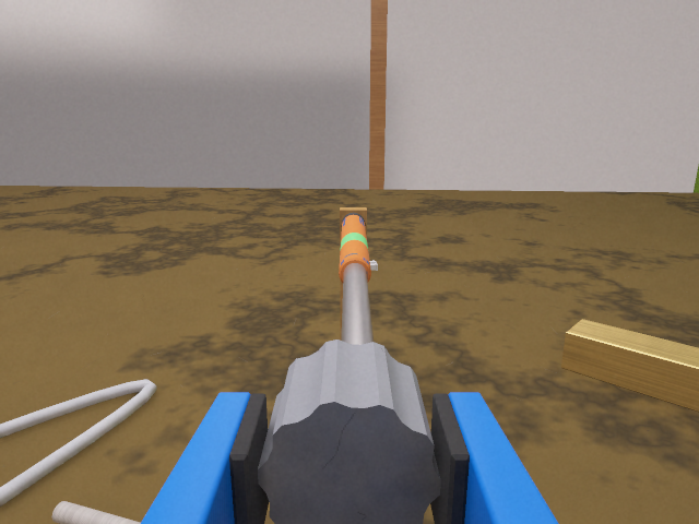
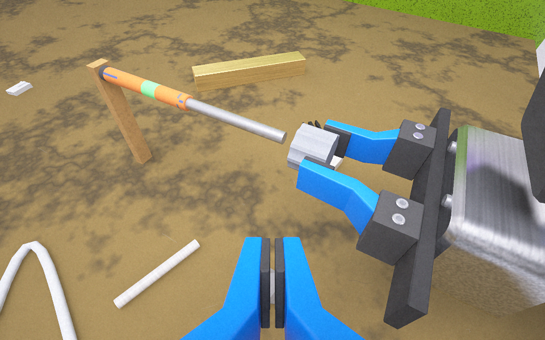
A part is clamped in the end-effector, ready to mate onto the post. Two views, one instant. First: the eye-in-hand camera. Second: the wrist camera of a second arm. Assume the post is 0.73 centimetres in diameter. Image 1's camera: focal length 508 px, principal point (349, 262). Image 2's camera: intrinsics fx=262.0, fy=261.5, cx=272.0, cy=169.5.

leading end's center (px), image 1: (349, 405)
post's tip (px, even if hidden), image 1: (358, 380)
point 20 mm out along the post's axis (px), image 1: (361, 447)
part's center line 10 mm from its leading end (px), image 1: (349, 441)
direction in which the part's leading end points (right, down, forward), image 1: [0.00, -0.28, 0.96]
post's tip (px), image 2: (284, 138)
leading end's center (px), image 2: (296, 145)
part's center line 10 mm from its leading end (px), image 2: (314, 151)
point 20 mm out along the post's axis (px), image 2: (318, 150)
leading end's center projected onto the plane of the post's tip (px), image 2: (282, 140)
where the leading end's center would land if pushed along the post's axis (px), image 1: (349, 380)
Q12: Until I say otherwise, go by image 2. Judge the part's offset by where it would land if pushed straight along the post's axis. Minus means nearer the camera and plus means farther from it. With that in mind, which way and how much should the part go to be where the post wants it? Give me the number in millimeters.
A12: +1.2 mm
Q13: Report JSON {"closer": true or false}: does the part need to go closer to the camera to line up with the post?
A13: {"closer": false}
